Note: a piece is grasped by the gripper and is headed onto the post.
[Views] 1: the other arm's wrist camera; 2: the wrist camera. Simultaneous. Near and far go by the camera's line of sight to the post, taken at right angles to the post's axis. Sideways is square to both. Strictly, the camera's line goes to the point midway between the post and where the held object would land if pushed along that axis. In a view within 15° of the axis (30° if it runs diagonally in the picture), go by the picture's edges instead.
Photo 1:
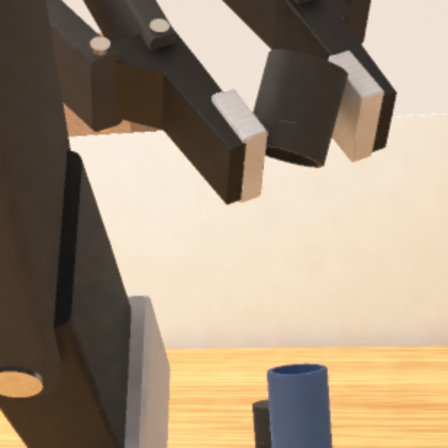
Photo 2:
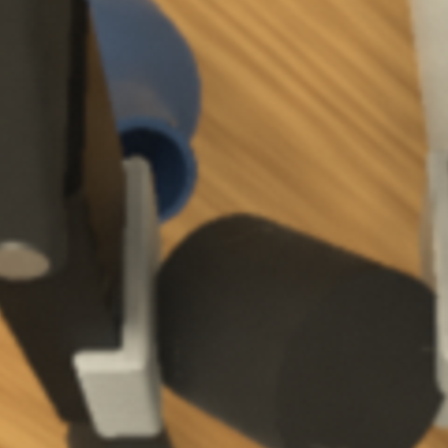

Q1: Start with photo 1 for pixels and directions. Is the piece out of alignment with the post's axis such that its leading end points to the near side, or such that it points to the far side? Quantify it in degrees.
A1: 11° to the near side
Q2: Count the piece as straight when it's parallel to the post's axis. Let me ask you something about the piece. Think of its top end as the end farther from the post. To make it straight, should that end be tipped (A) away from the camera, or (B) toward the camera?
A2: B
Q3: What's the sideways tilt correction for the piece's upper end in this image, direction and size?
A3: Left, 19°
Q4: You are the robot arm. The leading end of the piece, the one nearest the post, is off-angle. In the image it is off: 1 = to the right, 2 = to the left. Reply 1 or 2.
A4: 2
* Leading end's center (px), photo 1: (284, 155)
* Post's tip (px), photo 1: (297, 369)
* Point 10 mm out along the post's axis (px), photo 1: (294, 327)
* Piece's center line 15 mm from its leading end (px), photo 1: (301, 91)
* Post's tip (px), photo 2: (140, 174)
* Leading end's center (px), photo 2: (227, 310)
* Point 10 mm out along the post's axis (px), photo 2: (153, 198)
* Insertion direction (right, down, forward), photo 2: [-0.20, -0.37, 0.91]
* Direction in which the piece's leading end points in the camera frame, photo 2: [-0.54, -0.28, 0.79]
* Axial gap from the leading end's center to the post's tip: 49.5 mm
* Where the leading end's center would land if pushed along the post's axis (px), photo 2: (146, 166)
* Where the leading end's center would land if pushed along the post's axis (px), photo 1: (298, 368)
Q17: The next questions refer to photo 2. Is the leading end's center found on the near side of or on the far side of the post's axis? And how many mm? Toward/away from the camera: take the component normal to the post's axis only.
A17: 0.5 mm to the near side
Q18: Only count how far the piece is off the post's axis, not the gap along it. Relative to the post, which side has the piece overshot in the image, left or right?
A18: Right
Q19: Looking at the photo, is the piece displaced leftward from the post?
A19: No
